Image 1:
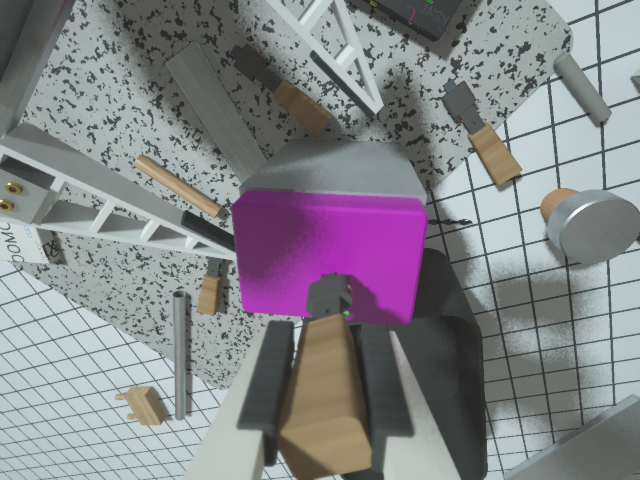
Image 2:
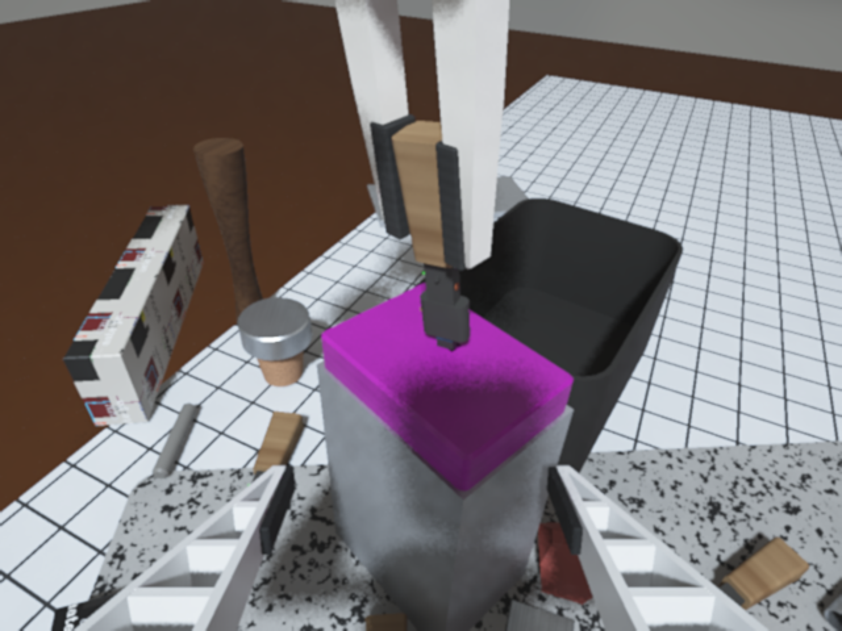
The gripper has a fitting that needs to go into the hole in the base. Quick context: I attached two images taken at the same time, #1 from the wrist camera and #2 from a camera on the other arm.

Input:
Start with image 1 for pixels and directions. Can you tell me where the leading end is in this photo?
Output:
(329, 278)

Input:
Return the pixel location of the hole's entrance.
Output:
(329, 280)

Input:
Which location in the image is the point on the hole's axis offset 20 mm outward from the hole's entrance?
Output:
(323, 315)

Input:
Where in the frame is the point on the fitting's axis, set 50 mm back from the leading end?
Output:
(326, 381)

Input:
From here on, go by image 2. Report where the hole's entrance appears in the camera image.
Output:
(450, 344)

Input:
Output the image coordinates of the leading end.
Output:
(447, 344)

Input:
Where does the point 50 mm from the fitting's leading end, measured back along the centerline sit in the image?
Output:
(435, 197)

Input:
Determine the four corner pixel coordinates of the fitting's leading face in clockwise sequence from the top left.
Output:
(442, 338), (458, 342), (453, 350), (437, 346)

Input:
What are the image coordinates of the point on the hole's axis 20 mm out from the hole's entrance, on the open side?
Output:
(454, 291)

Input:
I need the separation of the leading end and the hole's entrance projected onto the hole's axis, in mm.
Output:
1 mm

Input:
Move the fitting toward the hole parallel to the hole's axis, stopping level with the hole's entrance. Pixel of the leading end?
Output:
(447, 345)

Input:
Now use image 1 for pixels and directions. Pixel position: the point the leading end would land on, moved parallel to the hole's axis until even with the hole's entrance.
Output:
(329, 277)

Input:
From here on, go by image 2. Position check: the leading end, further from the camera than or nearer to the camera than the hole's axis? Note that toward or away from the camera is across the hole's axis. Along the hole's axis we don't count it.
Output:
nearer

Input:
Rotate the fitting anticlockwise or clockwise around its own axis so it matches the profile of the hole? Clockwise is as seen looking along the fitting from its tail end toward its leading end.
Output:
clockwise

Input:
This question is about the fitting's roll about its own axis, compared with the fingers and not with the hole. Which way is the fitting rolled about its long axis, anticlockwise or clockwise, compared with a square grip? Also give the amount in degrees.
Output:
anticlockwise, 21°

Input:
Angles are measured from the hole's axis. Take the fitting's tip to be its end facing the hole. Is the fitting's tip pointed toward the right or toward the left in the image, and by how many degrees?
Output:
Toward the right, 7°

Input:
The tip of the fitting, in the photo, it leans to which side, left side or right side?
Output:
right

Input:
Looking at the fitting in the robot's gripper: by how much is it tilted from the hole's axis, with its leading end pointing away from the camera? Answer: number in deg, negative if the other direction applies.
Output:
+1

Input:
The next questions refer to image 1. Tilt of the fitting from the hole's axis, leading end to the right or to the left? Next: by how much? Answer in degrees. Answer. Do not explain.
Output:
left, 4°

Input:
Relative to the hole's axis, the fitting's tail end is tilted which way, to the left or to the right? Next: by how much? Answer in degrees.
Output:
right, 4°

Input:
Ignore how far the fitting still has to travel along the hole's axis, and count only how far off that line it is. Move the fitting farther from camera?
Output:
Yes

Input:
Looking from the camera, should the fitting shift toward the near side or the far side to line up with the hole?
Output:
Far side
